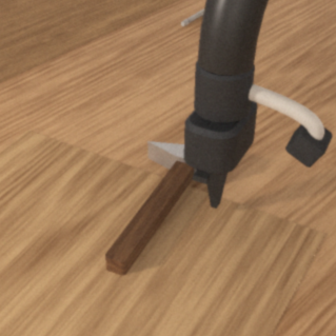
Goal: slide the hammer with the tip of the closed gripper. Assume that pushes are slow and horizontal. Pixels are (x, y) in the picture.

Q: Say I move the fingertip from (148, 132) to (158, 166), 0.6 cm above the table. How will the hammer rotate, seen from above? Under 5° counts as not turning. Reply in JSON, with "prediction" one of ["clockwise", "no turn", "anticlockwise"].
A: {"prediction": "anticlockwise"}
